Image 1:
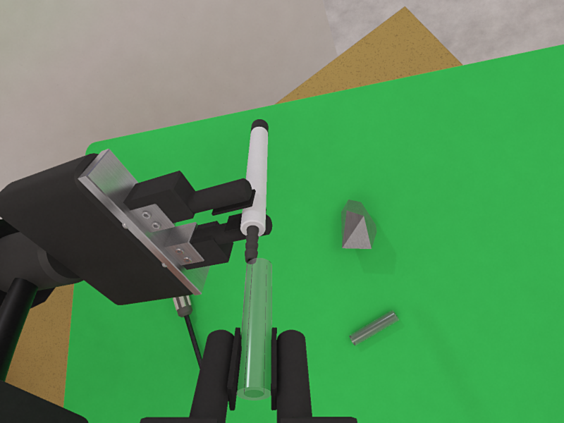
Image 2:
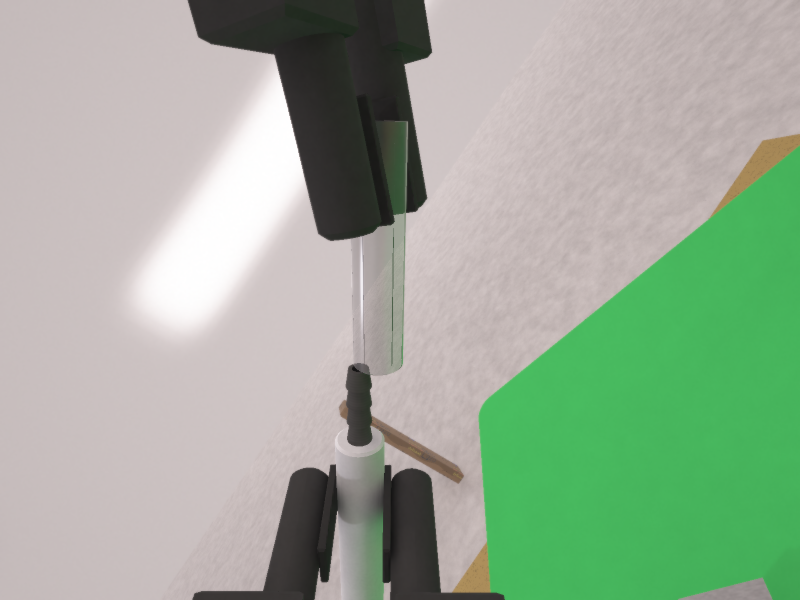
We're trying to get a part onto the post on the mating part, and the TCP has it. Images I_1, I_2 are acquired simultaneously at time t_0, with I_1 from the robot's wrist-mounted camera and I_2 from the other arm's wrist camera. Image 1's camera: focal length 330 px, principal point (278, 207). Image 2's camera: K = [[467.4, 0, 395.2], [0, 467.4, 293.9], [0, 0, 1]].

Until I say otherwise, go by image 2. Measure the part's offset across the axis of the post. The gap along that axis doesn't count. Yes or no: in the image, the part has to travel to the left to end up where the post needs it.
Yes
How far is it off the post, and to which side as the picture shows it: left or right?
4.4 mm to the right
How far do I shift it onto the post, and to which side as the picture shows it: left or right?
4.4 mm to the left
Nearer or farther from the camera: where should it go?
nearer
